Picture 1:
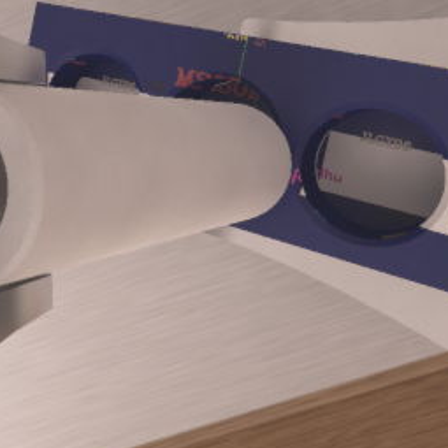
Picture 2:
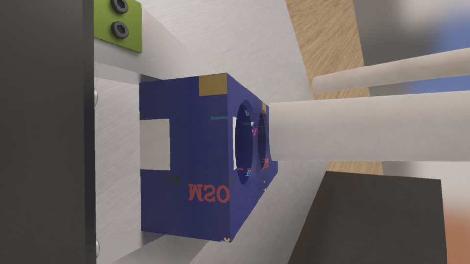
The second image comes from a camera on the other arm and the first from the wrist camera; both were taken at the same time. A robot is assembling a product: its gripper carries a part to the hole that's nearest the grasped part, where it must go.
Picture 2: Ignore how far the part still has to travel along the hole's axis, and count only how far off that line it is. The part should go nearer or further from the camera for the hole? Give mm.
Further, 8.5 mm.
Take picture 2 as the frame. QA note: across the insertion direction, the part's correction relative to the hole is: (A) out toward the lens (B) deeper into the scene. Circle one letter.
B
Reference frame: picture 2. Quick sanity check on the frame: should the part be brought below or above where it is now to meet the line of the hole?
Below
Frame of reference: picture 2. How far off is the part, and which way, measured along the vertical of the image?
5.7 mm toward the top
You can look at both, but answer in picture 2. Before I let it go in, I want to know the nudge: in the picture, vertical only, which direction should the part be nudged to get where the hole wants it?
Down
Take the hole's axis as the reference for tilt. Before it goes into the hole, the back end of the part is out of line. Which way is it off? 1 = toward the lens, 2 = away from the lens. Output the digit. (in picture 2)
2
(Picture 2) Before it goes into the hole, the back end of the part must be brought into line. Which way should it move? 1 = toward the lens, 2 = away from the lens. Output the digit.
1
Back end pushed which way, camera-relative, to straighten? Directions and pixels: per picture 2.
Toward the camera.
